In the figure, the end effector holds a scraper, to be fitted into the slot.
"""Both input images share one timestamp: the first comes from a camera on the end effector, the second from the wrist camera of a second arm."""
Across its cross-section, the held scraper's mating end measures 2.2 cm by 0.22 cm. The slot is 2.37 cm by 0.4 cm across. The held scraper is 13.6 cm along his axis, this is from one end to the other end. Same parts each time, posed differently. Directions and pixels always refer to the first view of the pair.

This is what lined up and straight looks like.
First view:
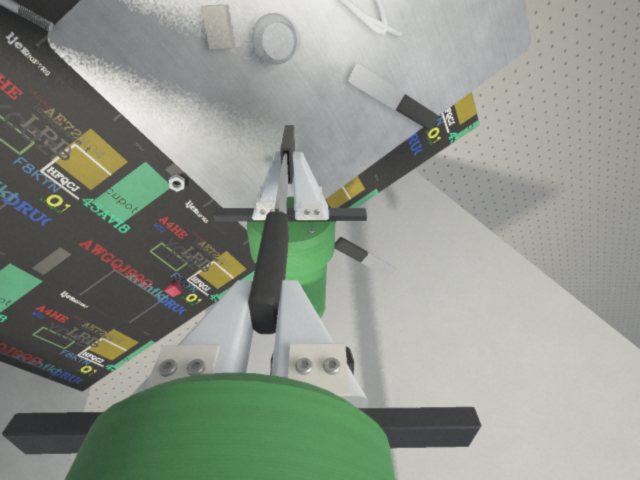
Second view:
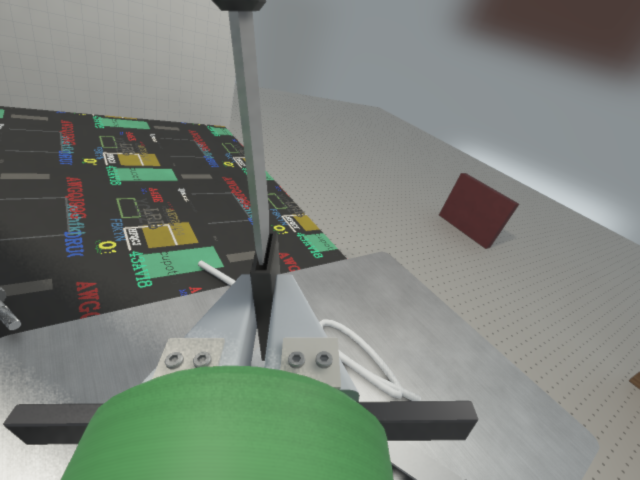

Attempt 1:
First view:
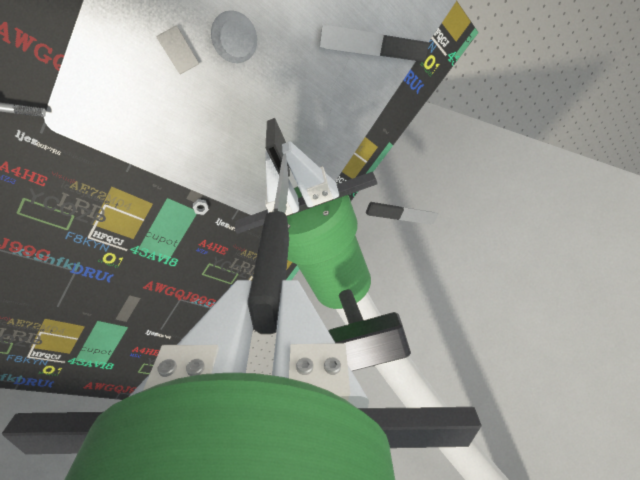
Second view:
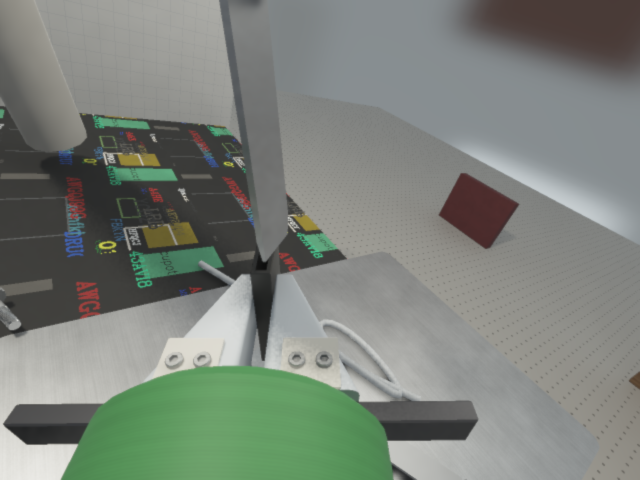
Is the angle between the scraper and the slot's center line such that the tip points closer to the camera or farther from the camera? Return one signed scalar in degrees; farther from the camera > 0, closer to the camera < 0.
+3
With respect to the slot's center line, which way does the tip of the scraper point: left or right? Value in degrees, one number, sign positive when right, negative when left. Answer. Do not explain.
+5
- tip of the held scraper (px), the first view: [286, 167]
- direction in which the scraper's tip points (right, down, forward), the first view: [-0.02, -0.59, 0.80]

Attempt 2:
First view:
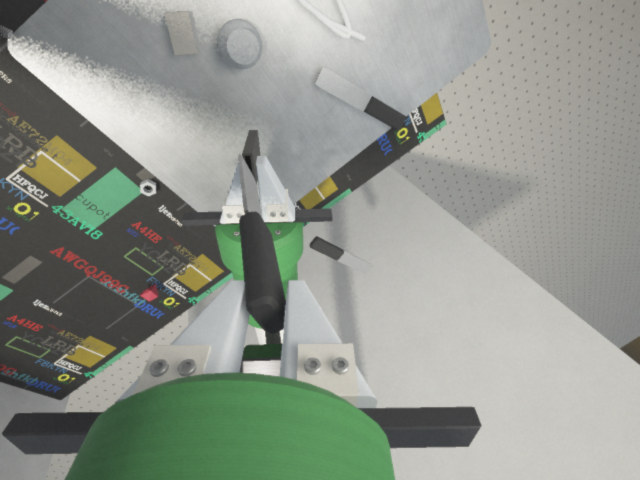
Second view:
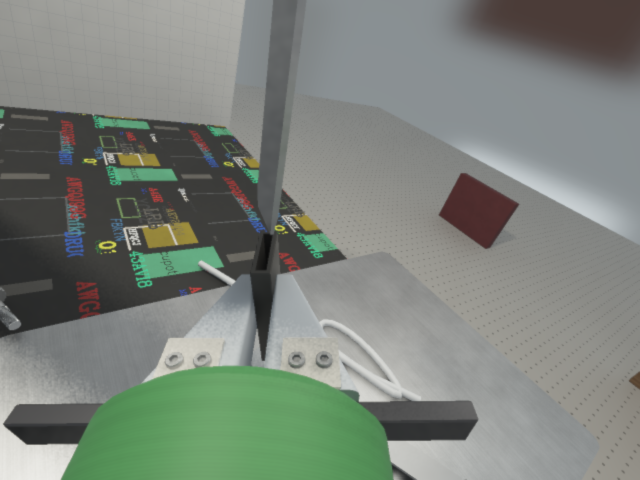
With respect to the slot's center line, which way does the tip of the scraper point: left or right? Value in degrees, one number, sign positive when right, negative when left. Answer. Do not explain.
-9
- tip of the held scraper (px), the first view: [246, 166]
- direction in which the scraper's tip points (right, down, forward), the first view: [-0.23, -0.59, 0.77]
